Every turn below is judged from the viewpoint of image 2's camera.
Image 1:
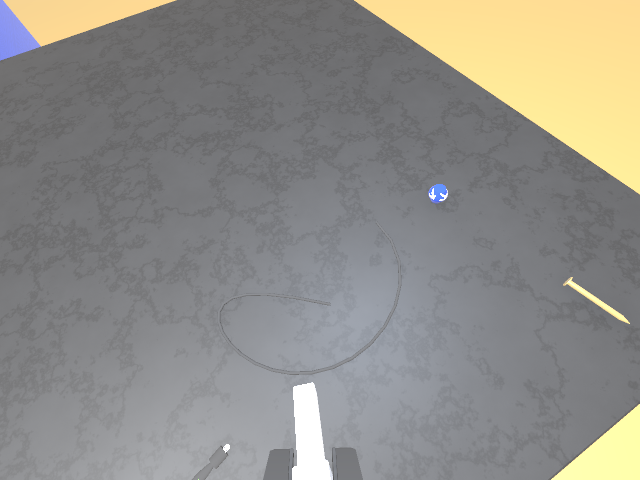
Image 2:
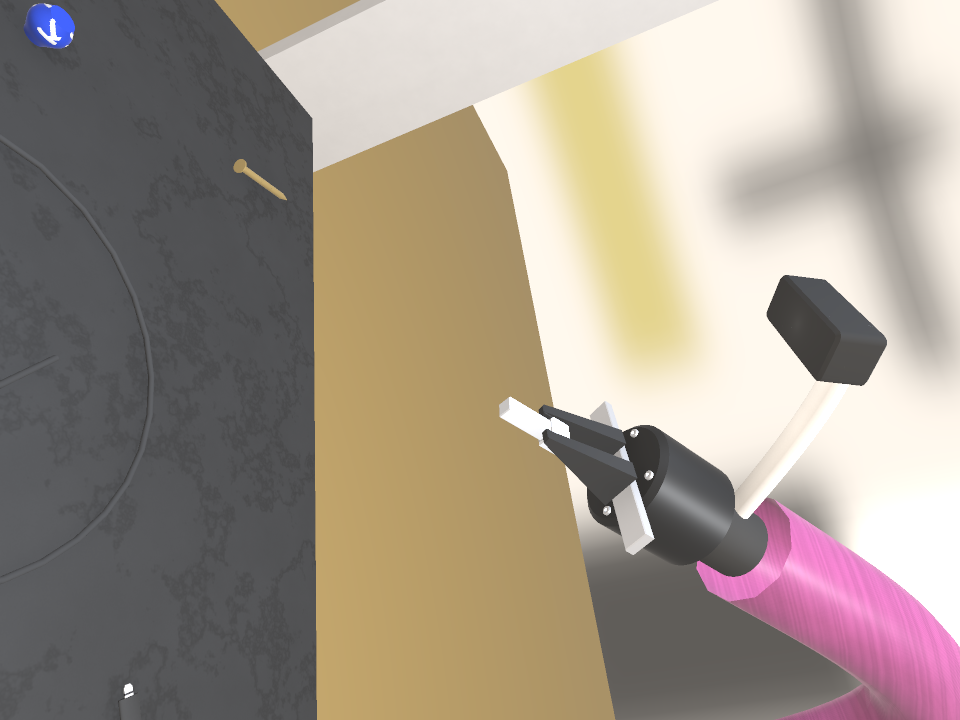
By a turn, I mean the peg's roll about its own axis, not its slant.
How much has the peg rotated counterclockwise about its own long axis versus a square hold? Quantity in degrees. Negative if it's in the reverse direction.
-9
